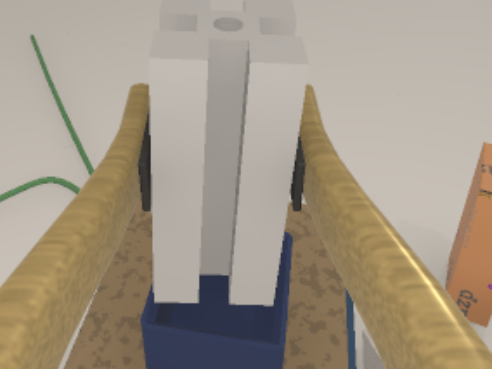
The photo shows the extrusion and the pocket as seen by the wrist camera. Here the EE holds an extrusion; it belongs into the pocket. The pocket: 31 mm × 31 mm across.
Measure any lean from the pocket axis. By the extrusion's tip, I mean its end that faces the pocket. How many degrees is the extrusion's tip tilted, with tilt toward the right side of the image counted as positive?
-3°
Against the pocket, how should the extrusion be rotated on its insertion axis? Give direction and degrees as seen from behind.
Clockwise 10°
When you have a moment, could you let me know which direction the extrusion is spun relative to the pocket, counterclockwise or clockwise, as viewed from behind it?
Counterclockwise
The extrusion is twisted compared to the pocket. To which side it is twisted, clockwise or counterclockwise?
Counterclockwise
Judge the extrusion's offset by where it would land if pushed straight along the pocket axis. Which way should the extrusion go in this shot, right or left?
It should go right.
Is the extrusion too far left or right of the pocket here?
left
